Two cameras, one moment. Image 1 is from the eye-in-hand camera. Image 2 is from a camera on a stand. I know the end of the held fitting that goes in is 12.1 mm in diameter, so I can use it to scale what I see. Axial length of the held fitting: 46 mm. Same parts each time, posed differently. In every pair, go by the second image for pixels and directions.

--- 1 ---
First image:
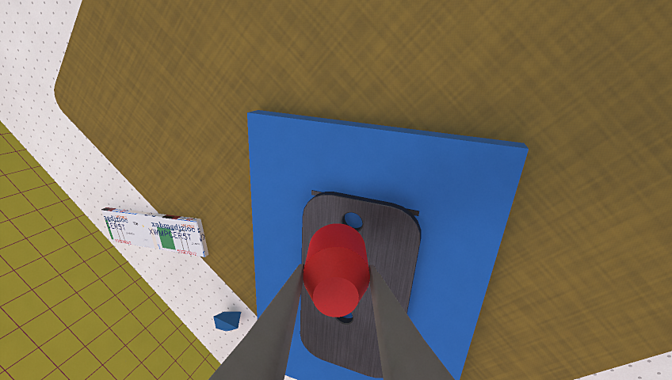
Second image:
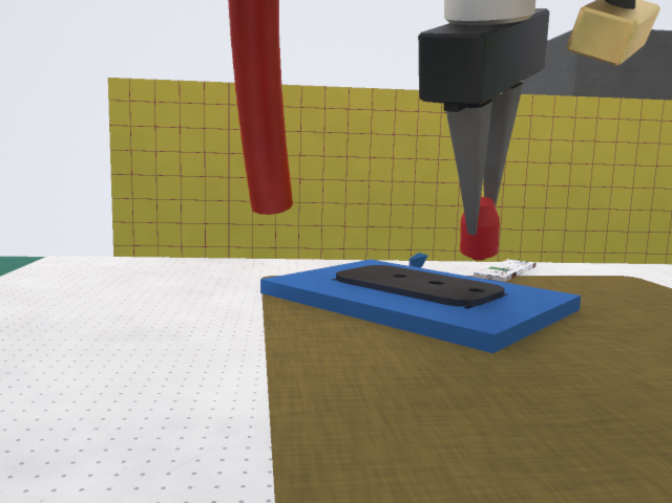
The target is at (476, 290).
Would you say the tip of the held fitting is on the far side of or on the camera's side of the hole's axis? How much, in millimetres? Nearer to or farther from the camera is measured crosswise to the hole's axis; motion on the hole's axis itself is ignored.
0 mm
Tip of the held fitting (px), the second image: (478, 257)
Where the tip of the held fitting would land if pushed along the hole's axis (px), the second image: (476, 290)
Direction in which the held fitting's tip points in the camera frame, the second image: [0.08, 0.88, 0.46]

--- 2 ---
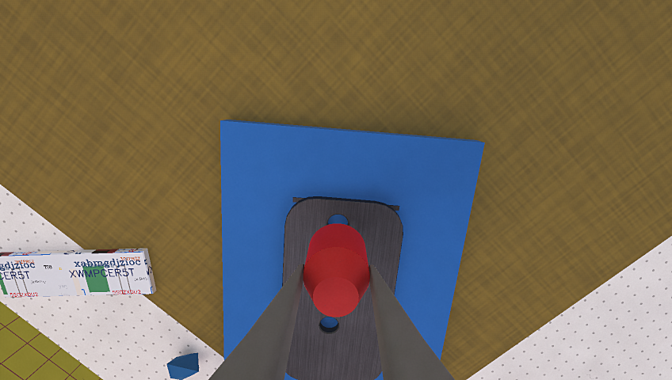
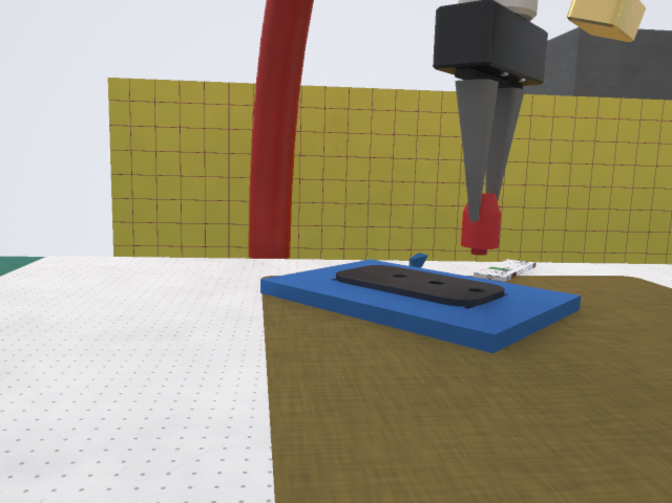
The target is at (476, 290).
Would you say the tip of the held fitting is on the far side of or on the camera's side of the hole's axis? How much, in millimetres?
0 mm
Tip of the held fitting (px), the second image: (478, 254)
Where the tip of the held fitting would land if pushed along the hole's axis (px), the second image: (476, 290)
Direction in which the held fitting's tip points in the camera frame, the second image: [-0.03, 0.99, 0.16]

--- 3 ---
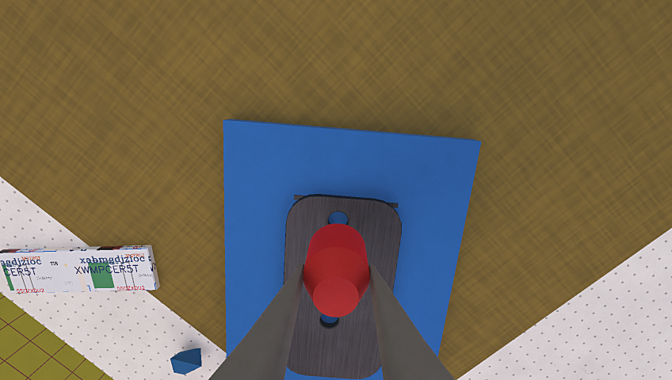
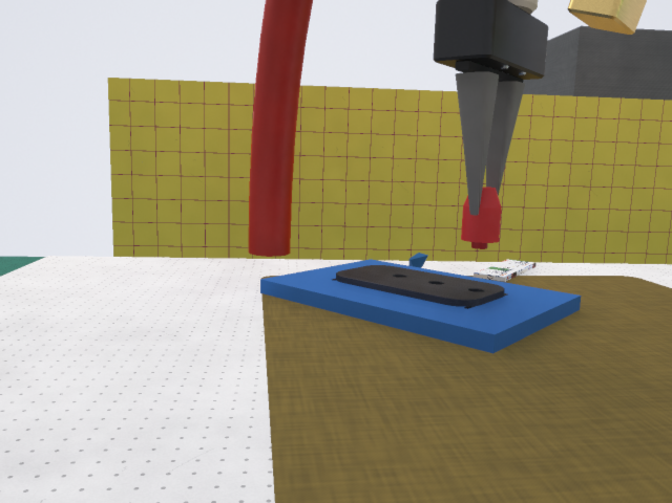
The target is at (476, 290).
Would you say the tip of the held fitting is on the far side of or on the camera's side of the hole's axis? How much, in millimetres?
0 mm
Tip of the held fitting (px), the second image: (479, 248)
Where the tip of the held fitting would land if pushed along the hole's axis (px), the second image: (476, 290)
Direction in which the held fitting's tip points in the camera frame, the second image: [-0.03, 0.99, 0.16]

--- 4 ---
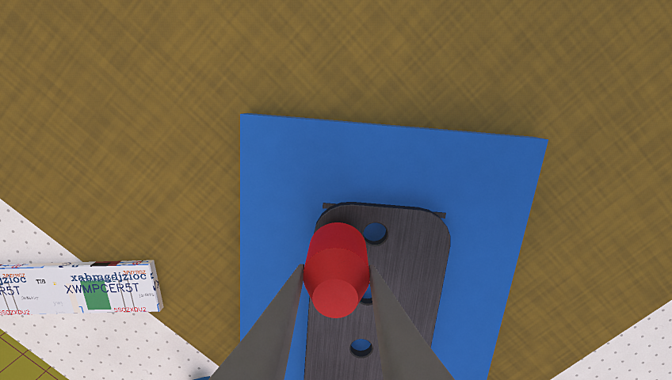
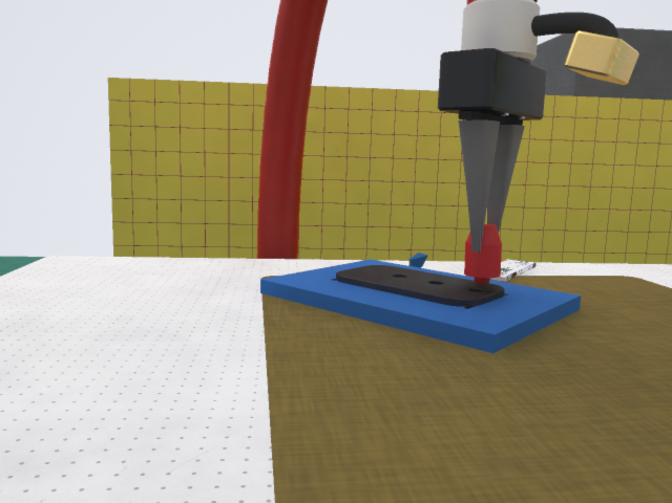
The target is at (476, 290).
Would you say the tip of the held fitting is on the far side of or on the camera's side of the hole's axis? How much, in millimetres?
Far side, 19 mm
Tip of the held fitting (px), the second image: (481, 282)
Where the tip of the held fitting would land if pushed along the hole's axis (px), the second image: (481, 285)
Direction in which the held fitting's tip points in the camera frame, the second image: [-0.01, 0.99, 0.13]
